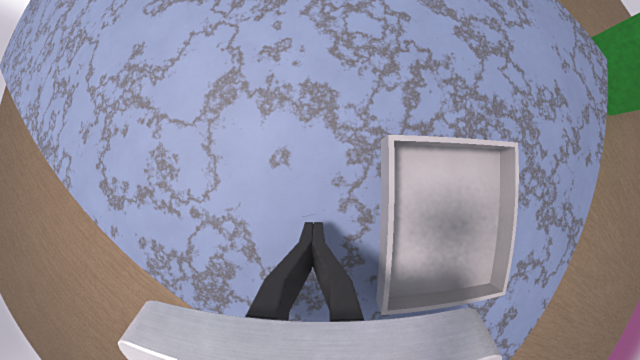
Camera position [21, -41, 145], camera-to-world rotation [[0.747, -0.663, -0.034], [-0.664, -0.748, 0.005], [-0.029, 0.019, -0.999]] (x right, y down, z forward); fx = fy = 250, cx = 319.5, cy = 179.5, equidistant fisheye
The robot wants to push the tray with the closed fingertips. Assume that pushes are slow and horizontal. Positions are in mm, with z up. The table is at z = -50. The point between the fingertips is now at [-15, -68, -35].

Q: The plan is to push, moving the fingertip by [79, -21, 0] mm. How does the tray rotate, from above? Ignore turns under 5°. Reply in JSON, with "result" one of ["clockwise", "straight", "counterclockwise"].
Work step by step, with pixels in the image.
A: The push goes from [314, 235] to [411, 185].
In the image, it goes mostly right.
The center of mass is at [451, 223]. Projected to the push's height, it's at [455, 225].
The push's line passes above the center of mass.
Pushing right, above the center of mass, turns it clockwise.
Answer: {"result": "clockwise"}

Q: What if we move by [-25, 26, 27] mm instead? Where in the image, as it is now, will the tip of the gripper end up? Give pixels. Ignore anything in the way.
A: [256, 240]

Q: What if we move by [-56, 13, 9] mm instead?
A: [246, 270]
